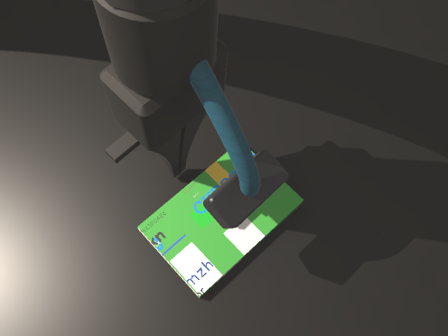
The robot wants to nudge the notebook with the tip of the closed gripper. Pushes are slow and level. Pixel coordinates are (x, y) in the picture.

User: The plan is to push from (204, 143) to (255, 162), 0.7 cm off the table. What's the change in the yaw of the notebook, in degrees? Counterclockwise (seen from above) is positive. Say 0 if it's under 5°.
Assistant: -18
